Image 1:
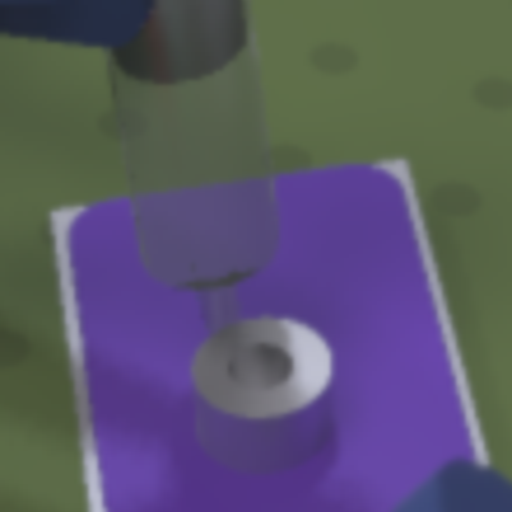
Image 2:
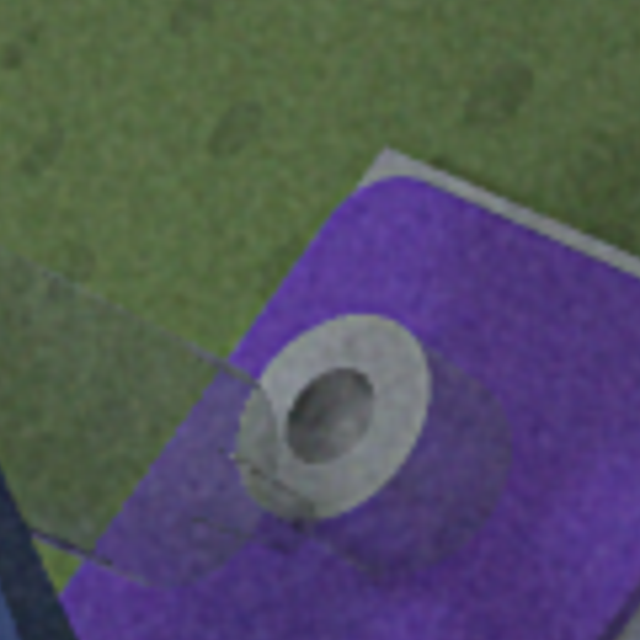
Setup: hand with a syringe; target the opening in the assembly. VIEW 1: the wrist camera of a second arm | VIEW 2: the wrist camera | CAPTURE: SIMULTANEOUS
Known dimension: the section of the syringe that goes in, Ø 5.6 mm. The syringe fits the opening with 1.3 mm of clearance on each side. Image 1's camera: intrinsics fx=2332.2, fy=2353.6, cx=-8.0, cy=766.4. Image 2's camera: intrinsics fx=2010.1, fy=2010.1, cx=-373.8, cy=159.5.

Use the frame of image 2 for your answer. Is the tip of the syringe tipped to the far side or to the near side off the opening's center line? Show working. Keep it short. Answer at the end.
Tip at (291, 523)
20 mm back along its center line: (104, 435)
If it were straight, that would be at (109, 405)
The difference has a component of 11.5 px to the near side
At about 9.1 px/mm, that's 11.5 / 9.1 = 1.3 mm
Its tail end leans asin(1.3 / 20) = 4° that way, so its tip points to the far side
Answer: far side
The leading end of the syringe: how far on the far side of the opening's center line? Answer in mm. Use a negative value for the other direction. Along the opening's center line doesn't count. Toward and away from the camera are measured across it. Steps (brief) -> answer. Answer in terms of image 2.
Image 2: tip at (291, 523), opening at (329, 415)
Image 1: tip at (222, 323), opening at (261, 366)
Let g be the gap along the axis, d the offset away from image 2's camera, and s the offset downward in image 2
s ≈ 8.3 mm
In image 2 it looks -2.4 mm out along the axis: 0.73 g + 0.68 d - 0.02 s = -2.4
In image 1 it looks -4.7 mm across the axis (right is positive): 0.99 d - 0.13 s = -4.7
Solving: g = 0.3 mm, d = -3.7 mm
Answer: -3.7
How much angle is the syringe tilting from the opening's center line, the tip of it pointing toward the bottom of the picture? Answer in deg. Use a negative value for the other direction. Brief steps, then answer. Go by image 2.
Tip at (291, 523)
20 mm back along its center line: (104, 435)
If it were straight, that would be at (109, 405)
The difference has a component of 27.3 px toward the bottom of the picture
At about 14.12 px/mm, that's 27.3 / 14.12 = 1.9 mm
Its tail end leans asin(1.9 / 20) = 5° that way, so its tip points toward the top of the picture
Answer: -5
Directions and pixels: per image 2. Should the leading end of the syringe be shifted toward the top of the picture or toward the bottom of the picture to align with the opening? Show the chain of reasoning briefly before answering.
Tip at (291, 523), opening at (329, 415)
Gap along the axis ≈ 0.4 mm
Pushed straight in, it lands at (295, 525)
Its miss has a component of 110.3 px toward the bottom of the picture
Scale that way ≈ 13.23 px/mm
Offset = 110.3 / 13.23 = 8.3 mm
Answer: up
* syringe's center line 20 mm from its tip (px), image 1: (202, 191)
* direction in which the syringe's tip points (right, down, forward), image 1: [0.19, 0.65, 0.73]
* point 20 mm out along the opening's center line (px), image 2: (153, 294)
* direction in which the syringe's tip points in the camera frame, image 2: [0.81, 0.39, 0.44]
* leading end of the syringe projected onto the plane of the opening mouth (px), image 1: (222, 325)
